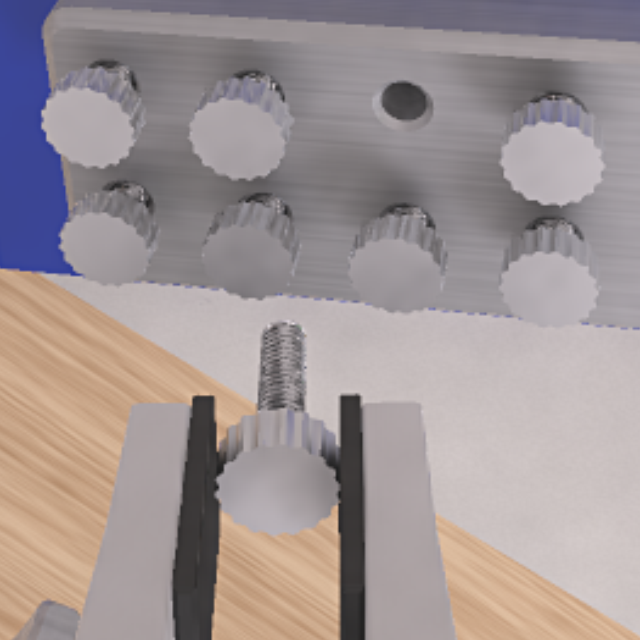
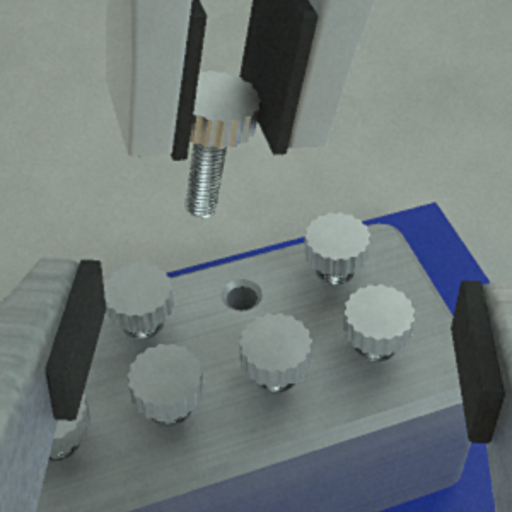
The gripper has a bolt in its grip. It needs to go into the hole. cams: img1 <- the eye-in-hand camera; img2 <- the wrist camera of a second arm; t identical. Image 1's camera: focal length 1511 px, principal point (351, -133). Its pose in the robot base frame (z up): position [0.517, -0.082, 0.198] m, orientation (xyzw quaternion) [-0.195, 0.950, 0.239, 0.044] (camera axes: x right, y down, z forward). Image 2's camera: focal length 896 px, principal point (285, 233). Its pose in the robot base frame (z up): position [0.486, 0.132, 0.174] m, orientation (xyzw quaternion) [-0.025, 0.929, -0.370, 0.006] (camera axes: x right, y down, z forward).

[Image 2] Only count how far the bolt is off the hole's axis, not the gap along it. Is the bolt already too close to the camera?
Yes
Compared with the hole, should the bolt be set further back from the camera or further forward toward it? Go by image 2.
Further back
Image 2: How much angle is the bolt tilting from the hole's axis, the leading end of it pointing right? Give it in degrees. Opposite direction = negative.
-10
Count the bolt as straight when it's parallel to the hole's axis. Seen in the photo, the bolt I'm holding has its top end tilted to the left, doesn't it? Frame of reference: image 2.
No
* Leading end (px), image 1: (284, 336)
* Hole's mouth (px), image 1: (402, 105)
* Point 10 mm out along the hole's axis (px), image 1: (390, 155)
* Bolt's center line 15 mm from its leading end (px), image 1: (279, 445)
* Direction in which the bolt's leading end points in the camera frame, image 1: [-0.01, -0.43, 0.90]
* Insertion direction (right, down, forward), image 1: [0.18, -0.44, 0.88]
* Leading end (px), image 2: (200, 207)
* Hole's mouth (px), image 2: (241, 295)
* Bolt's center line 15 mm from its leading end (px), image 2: (212, 128)
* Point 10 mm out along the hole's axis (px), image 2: (240, 259)
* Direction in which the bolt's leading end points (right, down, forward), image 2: [-0.18, 0.73, 0.66]
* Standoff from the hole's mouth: 32.8 mm
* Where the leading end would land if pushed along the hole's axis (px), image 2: (211, 338)
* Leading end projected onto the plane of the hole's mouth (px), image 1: (340, 151)
